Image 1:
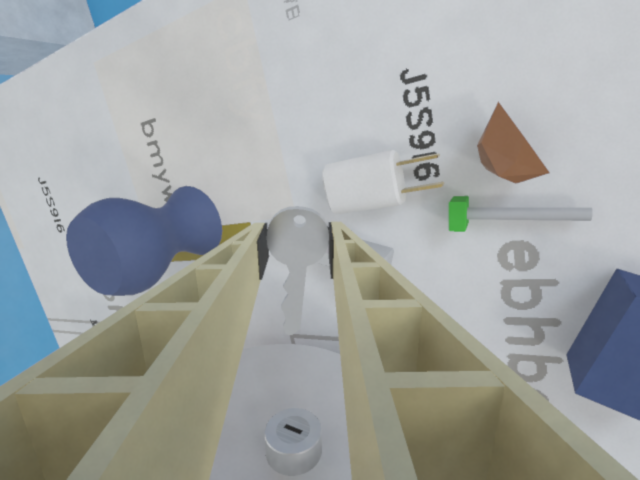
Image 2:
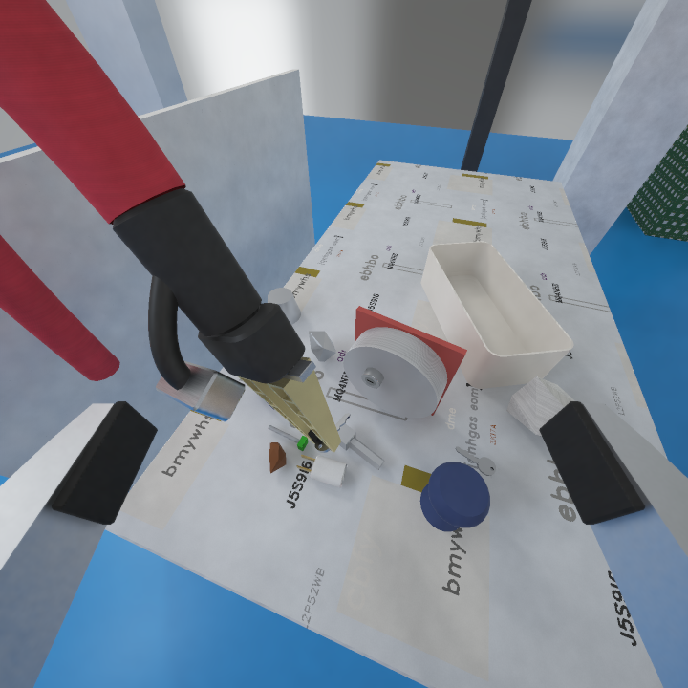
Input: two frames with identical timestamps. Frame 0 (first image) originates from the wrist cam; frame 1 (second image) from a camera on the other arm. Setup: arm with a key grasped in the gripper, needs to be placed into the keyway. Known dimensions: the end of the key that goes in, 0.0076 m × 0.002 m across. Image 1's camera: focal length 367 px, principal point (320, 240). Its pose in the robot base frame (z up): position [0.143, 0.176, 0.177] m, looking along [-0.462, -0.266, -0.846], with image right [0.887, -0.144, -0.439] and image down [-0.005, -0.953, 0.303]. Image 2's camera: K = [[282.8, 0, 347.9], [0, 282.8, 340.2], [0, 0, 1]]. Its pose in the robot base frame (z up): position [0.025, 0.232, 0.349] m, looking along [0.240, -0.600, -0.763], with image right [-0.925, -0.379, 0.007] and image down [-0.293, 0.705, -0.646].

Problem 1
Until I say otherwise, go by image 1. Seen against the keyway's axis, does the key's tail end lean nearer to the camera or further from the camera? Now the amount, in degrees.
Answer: nearer, 4 degrees
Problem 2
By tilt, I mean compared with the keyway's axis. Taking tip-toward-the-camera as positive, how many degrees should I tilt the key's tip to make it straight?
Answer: 4 degrees
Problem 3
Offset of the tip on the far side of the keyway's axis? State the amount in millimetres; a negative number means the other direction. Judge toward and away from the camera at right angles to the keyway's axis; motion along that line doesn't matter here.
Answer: 0
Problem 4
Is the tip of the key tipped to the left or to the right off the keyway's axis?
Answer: left
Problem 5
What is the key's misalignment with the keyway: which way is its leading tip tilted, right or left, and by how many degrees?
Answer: Left, 6 degrees
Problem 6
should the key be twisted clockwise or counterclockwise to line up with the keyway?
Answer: clockwise
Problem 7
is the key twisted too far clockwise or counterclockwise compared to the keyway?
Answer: counterclockwise
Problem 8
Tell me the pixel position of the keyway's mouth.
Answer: (293, 429)
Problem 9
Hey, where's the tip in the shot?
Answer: (289, 333)
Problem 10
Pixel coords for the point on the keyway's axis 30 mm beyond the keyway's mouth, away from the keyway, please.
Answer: (290, 367)
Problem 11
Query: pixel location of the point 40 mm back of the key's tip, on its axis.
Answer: (298, 230)
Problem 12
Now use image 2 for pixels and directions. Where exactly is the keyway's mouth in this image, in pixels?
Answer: (370, 381)
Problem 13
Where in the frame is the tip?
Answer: (349, 413)
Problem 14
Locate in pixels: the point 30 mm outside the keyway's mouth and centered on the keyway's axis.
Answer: (356, 402)
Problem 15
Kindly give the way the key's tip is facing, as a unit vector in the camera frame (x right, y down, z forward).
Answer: [0.62, -0.60, 0.51]
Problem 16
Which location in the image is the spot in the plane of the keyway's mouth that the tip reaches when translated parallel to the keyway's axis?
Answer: (370, 381)
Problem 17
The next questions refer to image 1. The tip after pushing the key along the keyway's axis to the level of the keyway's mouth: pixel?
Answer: (293, 429)
